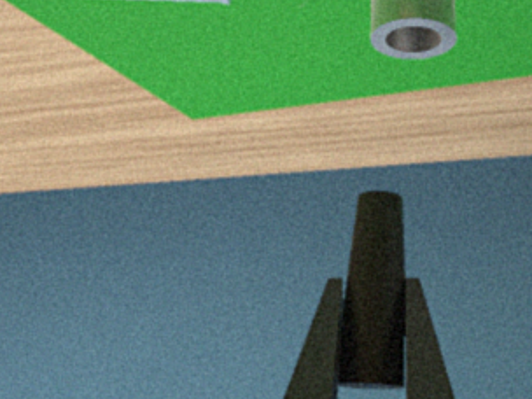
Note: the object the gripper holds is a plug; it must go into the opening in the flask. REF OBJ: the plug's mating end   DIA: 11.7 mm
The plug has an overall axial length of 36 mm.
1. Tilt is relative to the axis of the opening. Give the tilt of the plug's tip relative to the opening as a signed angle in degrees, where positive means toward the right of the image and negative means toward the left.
+2.2°

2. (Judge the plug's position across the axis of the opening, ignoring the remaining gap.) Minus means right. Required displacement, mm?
-6.9 mm

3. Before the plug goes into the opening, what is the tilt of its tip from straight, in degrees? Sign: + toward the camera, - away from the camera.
-2.6°

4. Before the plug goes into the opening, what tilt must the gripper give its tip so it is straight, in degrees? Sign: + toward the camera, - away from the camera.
+2.6°

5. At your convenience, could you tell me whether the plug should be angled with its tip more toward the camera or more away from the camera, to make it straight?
Toward

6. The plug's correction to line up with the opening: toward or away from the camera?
Toward

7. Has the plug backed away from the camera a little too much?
Yes

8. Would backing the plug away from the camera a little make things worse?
Yes
